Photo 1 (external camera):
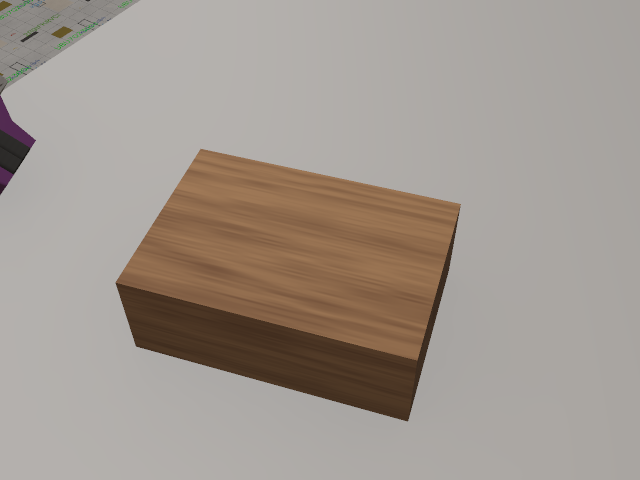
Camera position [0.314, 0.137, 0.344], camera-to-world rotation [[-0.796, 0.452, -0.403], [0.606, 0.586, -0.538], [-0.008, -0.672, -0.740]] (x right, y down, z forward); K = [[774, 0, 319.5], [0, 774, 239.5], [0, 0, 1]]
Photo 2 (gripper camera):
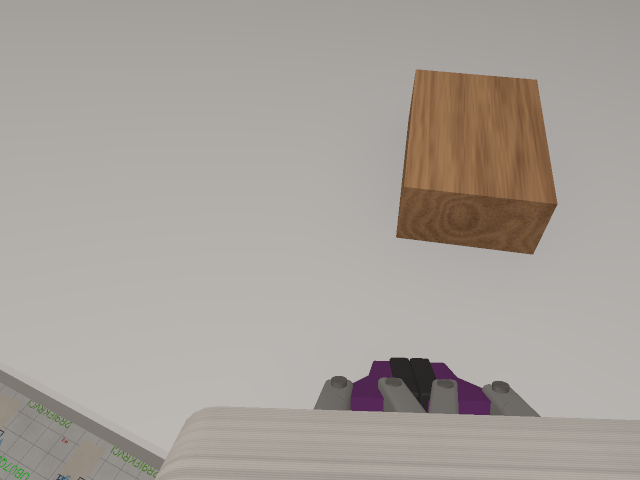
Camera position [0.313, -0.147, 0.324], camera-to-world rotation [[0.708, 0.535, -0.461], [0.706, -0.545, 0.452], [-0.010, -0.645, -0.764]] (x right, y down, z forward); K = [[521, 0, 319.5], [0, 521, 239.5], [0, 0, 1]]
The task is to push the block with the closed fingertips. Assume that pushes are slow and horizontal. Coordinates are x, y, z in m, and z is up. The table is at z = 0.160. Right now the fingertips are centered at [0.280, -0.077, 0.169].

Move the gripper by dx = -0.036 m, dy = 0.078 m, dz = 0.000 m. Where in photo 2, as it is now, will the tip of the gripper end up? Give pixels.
[457, 196]

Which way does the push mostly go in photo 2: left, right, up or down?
up

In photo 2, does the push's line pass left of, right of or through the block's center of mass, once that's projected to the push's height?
Through it

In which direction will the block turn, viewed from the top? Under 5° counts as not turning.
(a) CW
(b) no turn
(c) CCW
b

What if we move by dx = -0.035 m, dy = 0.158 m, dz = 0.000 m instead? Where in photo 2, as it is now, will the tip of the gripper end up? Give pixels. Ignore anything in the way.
[555, 114]
